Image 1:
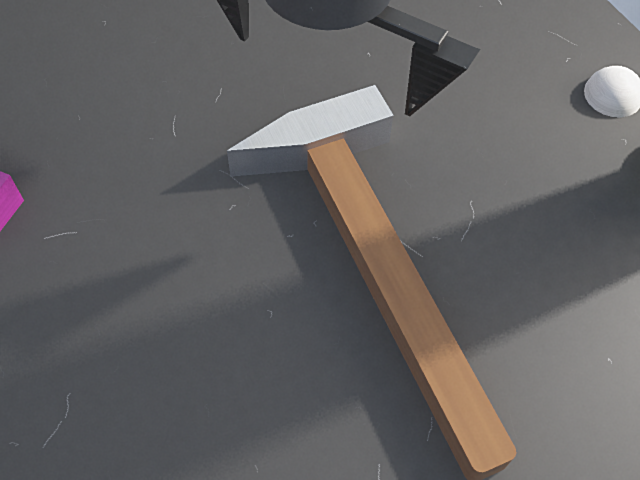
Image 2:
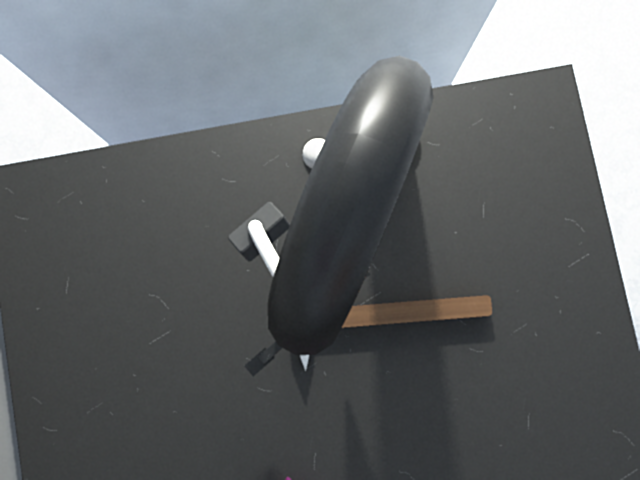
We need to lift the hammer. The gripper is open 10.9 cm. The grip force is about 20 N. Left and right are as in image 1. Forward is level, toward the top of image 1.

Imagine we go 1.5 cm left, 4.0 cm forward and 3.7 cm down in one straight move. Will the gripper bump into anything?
No
